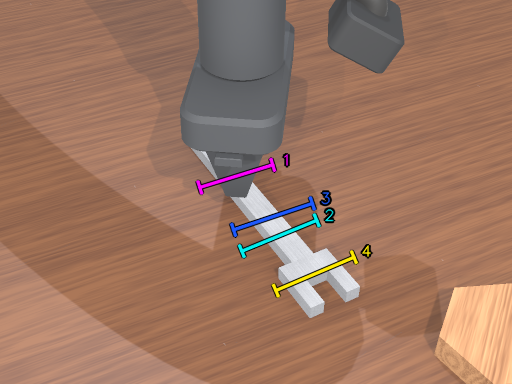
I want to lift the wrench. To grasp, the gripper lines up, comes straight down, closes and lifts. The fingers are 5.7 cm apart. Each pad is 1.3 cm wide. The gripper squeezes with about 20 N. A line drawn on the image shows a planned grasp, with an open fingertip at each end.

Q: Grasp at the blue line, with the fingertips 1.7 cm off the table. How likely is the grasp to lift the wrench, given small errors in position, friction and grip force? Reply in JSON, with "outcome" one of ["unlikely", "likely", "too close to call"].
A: {"outcome": "unlikely"}
